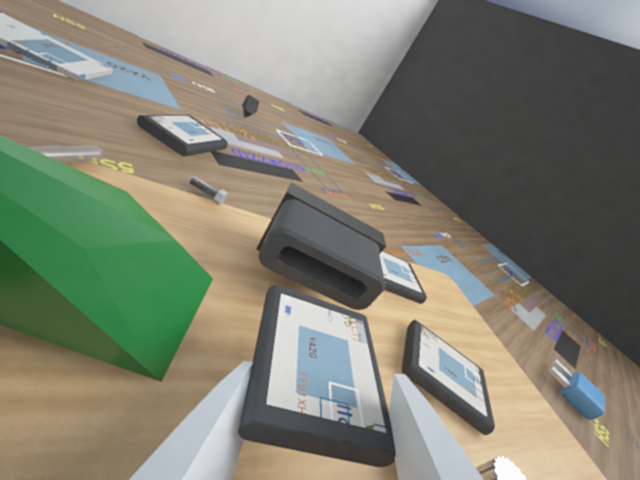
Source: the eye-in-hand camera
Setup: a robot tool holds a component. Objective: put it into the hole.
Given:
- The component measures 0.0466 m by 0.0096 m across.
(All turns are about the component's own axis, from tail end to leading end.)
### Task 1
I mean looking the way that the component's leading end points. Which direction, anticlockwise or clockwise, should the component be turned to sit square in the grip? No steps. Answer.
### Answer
Anticlockwise

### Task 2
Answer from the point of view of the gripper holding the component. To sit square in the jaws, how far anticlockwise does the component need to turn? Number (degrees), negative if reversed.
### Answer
23
